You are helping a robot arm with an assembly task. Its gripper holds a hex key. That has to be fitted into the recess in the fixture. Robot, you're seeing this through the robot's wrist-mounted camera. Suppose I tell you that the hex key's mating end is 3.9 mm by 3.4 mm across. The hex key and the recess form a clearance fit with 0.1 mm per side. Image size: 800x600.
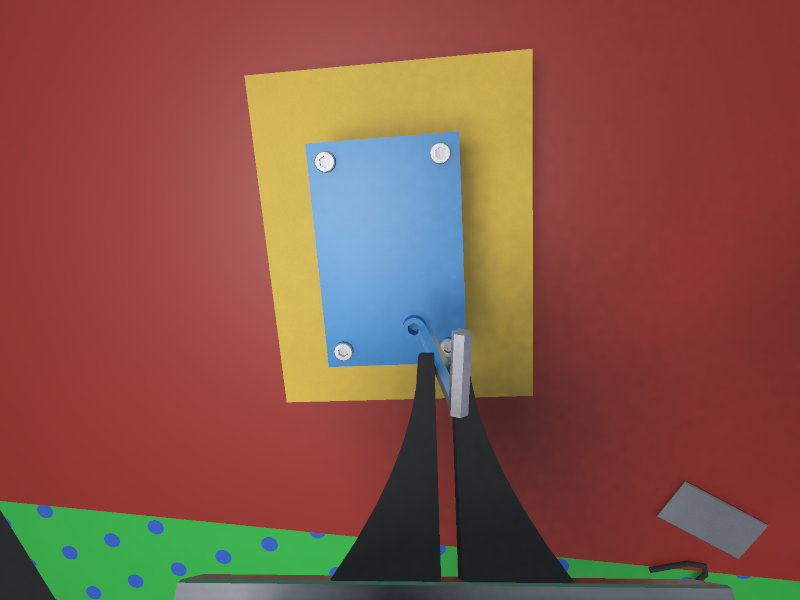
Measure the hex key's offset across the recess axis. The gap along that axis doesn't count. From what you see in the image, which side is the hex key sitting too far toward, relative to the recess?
The right

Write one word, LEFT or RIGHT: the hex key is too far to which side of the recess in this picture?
RIGHT

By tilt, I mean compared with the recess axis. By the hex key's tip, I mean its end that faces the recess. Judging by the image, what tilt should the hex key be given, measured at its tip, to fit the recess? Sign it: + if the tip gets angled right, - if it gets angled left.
10°

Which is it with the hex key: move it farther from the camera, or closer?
Move it farther from the camera, 5.0 mm.

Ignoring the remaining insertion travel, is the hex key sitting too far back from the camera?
No.

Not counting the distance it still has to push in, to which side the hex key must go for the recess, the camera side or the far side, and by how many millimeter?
To the far side, 5.0 mm.
